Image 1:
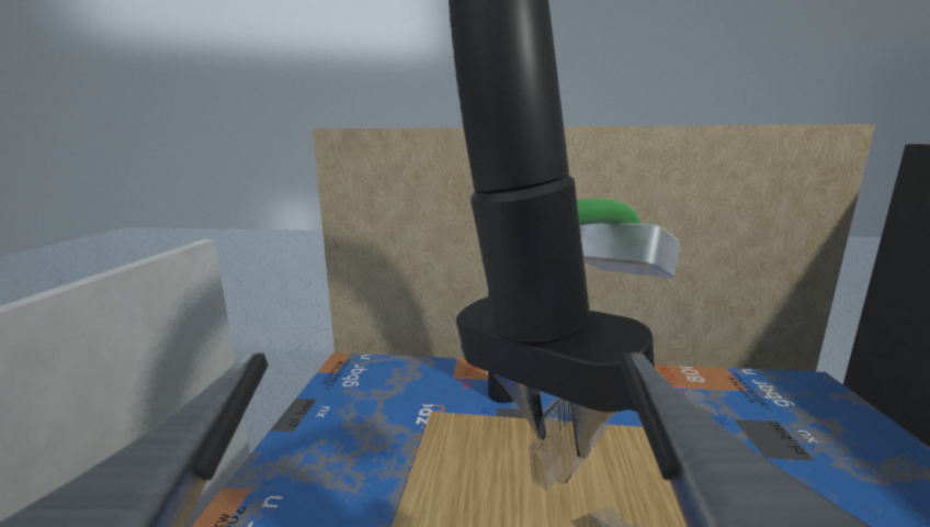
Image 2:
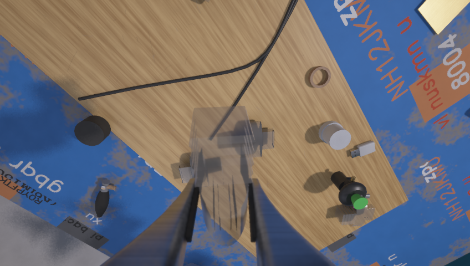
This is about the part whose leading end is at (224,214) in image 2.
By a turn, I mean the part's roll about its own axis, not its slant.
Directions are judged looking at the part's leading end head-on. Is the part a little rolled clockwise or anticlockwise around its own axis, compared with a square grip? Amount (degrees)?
5 deg clockwise
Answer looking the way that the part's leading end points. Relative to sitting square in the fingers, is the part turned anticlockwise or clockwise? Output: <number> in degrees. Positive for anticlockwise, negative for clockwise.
+5
